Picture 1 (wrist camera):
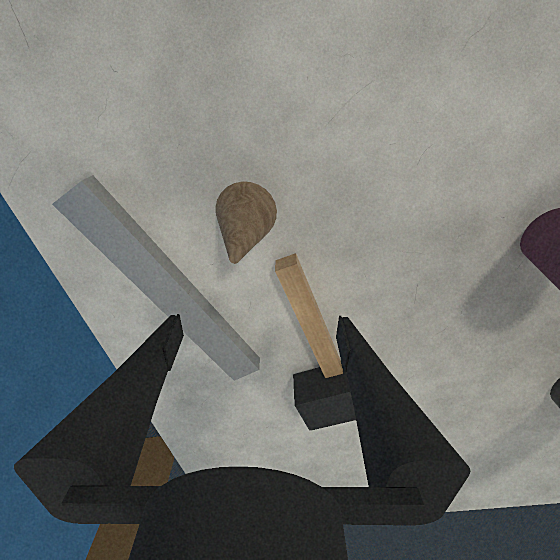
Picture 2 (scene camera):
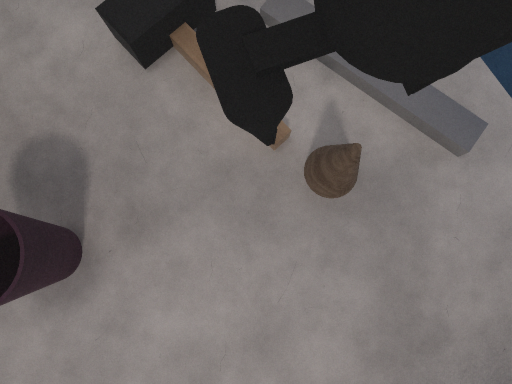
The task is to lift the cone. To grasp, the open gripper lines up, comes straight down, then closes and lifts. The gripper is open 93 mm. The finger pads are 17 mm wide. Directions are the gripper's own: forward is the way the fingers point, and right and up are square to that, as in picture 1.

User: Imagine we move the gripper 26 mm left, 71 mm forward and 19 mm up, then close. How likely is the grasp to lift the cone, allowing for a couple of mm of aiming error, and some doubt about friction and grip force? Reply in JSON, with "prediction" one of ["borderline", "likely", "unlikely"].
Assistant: {"prediction": "likely"}

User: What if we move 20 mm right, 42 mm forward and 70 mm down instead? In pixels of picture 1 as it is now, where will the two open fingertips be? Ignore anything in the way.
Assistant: (232, 357) and (344, 358)

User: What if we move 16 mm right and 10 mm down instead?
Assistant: (211, 337) and (361, 338)
